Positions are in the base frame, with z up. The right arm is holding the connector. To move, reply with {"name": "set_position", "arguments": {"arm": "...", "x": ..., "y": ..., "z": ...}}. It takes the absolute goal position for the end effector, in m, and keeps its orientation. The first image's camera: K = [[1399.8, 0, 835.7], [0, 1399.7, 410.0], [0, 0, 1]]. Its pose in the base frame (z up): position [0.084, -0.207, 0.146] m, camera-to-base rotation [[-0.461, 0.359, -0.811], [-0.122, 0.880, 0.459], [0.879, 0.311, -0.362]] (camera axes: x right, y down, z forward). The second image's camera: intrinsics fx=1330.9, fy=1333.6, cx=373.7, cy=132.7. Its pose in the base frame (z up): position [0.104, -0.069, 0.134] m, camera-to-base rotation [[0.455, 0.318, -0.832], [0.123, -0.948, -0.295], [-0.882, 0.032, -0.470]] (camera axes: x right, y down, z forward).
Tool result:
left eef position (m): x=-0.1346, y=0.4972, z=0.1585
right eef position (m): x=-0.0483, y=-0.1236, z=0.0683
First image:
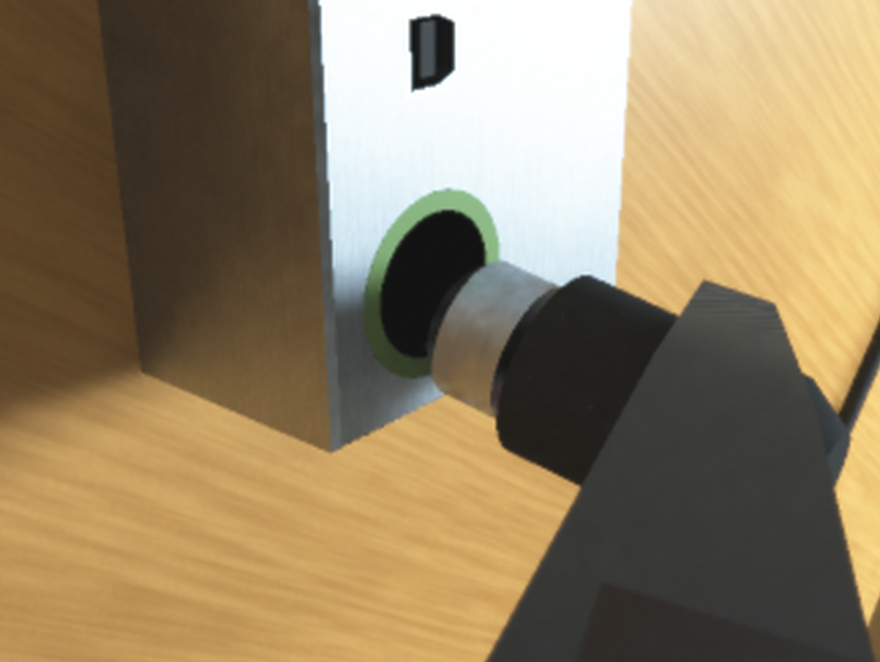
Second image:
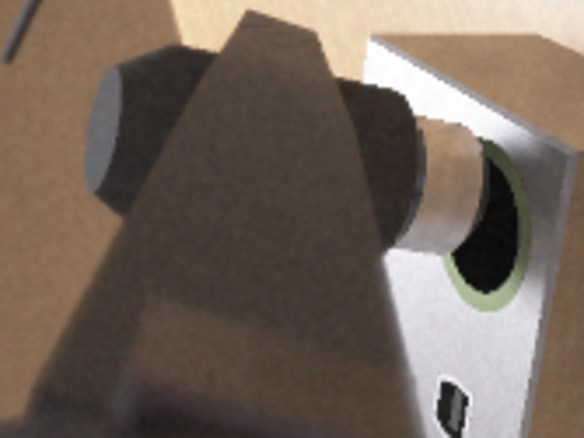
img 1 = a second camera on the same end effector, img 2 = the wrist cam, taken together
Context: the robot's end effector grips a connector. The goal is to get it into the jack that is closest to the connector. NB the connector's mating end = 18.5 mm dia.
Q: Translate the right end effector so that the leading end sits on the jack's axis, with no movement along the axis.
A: {"name": "set_position", "arguments": {"arm": "right", "x": -0.0469, "y": -0.1281, "z": 0.0683}}
